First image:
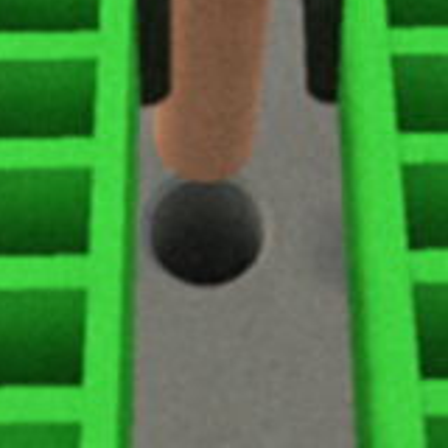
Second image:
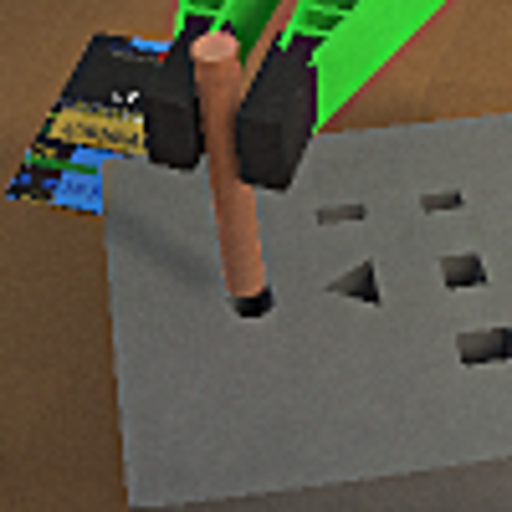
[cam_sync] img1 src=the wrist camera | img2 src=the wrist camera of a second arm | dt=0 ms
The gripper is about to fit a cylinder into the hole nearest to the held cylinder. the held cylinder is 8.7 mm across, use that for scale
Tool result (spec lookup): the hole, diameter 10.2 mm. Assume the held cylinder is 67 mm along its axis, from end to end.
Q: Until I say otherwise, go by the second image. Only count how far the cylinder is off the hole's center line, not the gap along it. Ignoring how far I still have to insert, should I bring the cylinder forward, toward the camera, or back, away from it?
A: I should bring it back.

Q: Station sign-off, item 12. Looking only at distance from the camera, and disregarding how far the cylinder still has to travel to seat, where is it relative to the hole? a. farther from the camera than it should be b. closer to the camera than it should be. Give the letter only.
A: b

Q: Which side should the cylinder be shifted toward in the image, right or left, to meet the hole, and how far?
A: Right, 1.1 mm

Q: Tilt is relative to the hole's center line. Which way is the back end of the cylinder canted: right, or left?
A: It's canted left.

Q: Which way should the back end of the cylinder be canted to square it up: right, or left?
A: It should be canted right.

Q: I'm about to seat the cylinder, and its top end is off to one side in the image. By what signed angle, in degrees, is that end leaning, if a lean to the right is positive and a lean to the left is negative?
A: -3°
